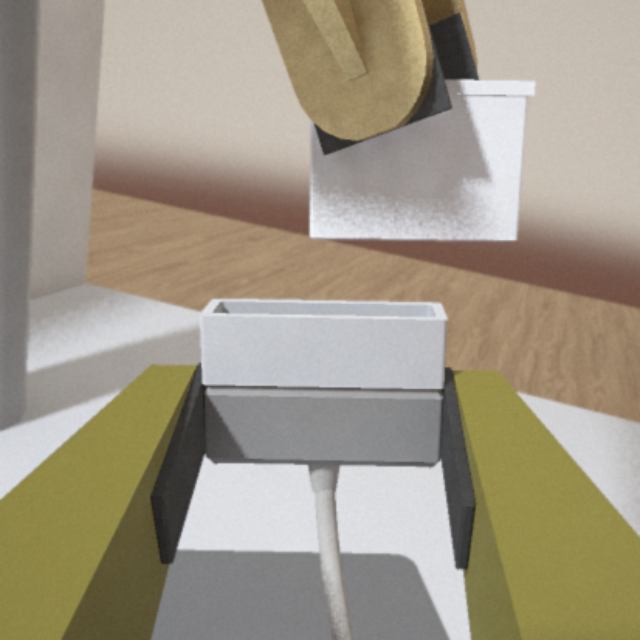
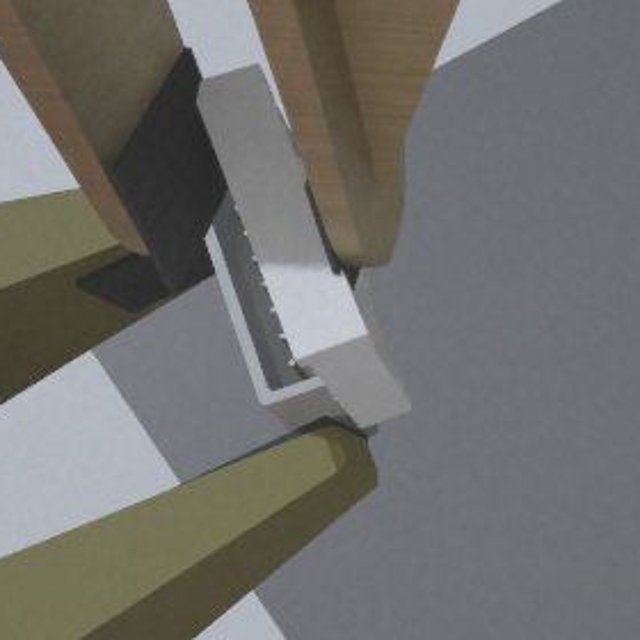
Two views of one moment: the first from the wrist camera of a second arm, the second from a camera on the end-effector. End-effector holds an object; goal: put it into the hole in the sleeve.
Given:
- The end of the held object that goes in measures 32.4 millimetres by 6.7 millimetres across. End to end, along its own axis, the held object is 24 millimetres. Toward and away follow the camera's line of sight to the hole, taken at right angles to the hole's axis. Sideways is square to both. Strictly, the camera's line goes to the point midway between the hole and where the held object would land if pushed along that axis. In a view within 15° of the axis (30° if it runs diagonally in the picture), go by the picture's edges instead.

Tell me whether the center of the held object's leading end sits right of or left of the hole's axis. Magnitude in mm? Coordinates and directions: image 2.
6.3 mm right
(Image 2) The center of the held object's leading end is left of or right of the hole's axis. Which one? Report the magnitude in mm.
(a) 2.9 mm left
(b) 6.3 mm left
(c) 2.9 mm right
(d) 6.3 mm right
d
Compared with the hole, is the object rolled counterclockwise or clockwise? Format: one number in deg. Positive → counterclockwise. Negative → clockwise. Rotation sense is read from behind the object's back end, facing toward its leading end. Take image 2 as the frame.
1
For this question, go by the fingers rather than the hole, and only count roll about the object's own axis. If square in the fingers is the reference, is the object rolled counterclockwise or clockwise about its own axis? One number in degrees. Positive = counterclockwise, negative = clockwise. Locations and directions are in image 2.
26
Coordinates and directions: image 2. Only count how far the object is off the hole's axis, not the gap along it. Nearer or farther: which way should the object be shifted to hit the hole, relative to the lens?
Farther
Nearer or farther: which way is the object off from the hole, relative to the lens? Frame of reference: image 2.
Nearer
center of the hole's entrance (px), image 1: [325, 308]
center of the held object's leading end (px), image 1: [412, 237]
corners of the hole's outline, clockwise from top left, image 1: [220, 301], [432, 304], [436, 317], [211, 313]
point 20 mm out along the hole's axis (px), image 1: [325, 174]
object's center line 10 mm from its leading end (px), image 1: [414, 173]
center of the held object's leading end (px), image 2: [342, 308]
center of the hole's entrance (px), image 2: [260, 278]
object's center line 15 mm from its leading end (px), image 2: [304, 248]
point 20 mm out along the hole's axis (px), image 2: [197, 197]
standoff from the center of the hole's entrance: 9.6 mm
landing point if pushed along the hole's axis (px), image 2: [362, 339]
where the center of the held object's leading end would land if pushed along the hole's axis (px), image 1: [410, 295]
